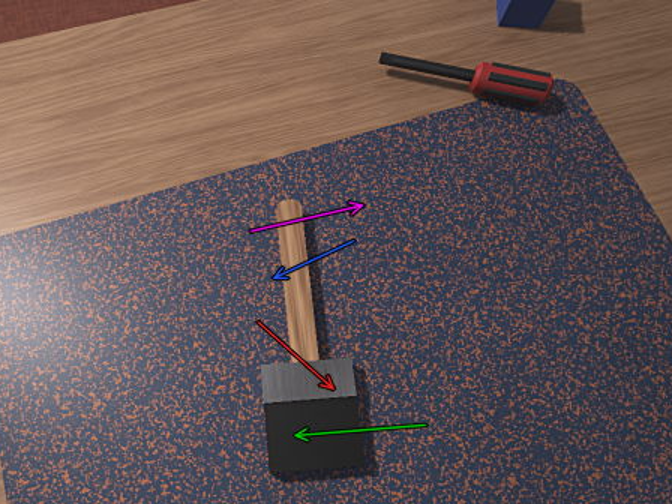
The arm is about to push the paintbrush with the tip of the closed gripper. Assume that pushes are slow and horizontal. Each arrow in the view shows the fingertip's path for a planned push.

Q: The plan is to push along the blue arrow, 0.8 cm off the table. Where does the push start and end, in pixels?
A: From (354, 240) to (274, 277)

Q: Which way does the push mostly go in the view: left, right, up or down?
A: left

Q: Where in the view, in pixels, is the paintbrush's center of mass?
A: (305, 363)

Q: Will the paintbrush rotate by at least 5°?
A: Yes
